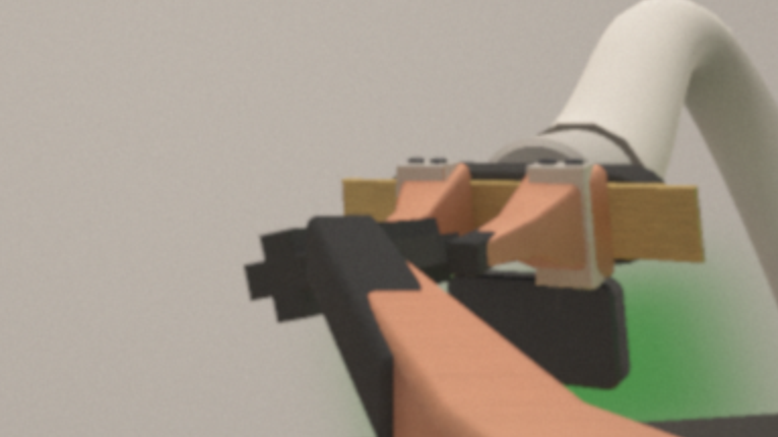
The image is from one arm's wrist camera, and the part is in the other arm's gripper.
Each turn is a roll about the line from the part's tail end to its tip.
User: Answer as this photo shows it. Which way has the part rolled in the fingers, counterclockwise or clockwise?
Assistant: Counterclockwise
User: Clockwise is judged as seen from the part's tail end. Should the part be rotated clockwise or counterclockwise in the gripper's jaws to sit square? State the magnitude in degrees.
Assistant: Counterclockwise, 14 deg
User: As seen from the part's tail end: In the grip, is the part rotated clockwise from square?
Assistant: Yes
